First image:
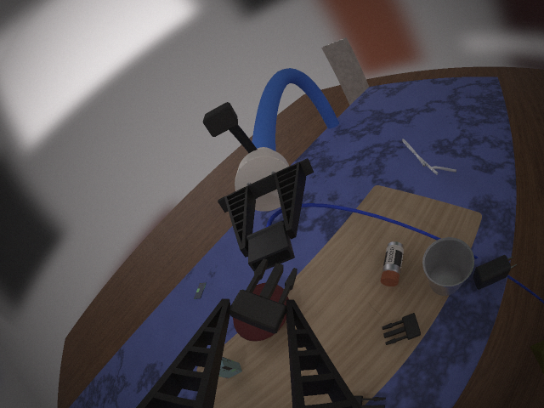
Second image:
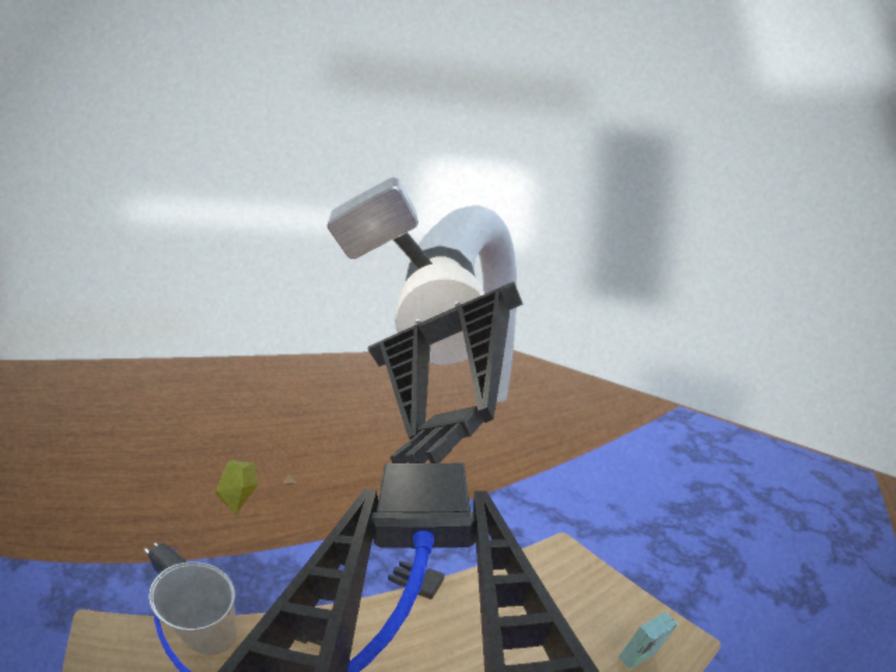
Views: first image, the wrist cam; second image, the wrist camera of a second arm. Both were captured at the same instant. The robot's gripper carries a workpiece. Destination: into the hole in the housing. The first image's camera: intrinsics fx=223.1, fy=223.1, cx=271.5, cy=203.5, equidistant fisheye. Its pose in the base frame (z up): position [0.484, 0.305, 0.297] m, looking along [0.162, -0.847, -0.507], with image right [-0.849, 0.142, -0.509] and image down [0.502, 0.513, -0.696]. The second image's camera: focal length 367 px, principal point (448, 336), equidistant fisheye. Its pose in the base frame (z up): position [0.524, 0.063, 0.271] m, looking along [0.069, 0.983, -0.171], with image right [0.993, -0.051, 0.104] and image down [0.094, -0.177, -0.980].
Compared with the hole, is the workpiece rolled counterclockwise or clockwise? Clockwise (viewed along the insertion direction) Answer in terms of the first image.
clockwise
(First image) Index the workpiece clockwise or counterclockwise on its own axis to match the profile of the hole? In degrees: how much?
25.5° counterclockwise
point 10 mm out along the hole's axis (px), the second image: (425, 461)
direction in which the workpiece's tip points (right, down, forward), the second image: [-0.48, 0.25, -0.84]
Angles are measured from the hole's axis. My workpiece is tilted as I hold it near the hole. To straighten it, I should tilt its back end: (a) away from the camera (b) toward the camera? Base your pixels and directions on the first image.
b
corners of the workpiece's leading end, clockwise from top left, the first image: (263, 258), (297, 268), (296, 274), (264, 264)
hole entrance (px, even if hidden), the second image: (424, 475)
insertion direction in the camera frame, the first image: [-0.08, -0.43, 0.90]
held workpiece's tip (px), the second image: (411, 461)
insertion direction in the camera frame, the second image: [0.04, 0.28, -0.96]
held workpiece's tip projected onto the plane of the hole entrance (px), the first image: (278, 257)
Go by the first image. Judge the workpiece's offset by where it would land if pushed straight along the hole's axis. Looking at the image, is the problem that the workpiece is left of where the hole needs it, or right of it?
It's right of it.
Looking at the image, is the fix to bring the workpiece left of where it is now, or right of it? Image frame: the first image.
The fix is to bring it left.
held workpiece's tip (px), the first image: (280, 266)
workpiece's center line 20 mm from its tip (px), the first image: (268, 290)
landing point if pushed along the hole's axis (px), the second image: (410, 475)
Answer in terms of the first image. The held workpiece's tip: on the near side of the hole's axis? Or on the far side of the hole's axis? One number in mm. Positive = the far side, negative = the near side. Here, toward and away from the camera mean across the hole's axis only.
-2
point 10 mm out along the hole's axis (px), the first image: (272, 269)
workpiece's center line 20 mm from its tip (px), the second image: (435, 440)
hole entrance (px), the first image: (271, 260)
